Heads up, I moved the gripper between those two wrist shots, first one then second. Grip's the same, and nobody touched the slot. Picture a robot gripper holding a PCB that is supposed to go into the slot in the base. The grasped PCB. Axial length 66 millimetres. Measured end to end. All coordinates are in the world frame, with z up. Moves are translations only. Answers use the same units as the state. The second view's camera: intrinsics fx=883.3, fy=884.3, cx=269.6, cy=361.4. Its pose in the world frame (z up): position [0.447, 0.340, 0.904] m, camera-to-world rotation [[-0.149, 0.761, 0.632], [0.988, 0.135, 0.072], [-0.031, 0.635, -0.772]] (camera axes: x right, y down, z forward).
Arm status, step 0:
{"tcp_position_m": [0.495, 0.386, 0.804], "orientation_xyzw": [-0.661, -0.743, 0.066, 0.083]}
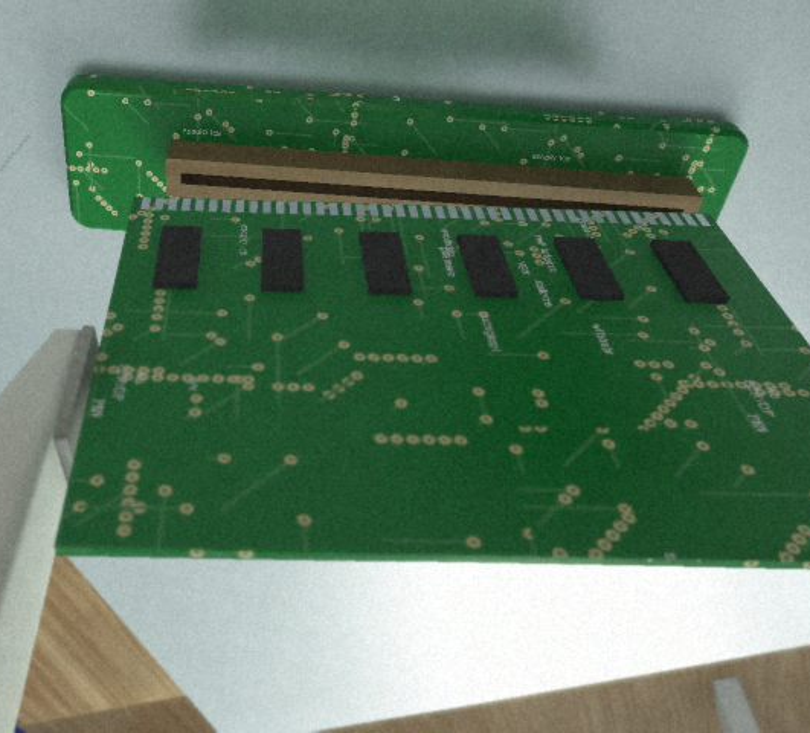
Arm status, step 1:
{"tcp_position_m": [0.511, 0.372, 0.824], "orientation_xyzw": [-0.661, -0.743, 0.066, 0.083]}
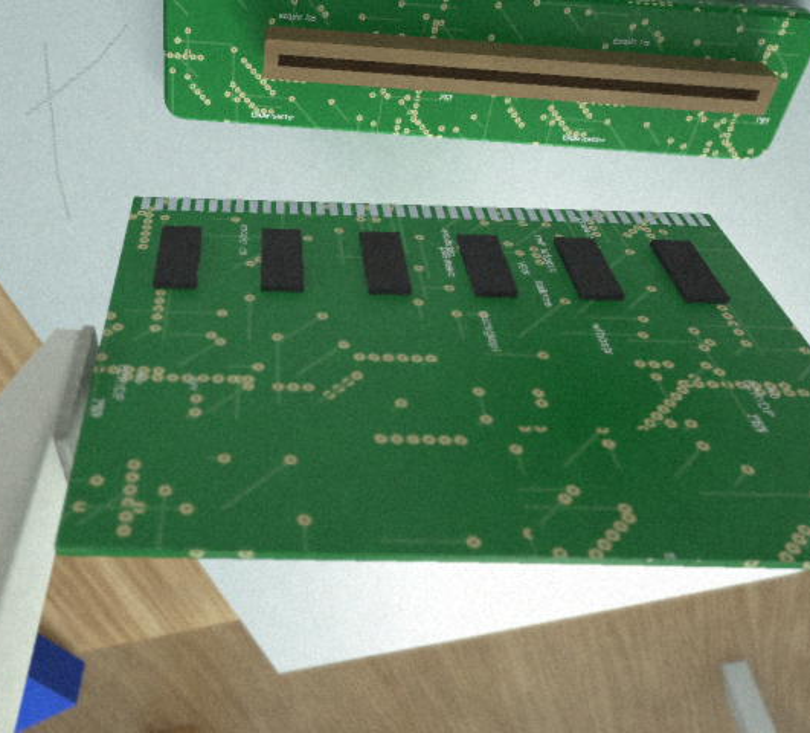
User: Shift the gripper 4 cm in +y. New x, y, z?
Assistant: [0.511, 0.412, 0.824]
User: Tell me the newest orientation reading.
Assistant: [-0.661, -0.743, 0.066, 0.083]
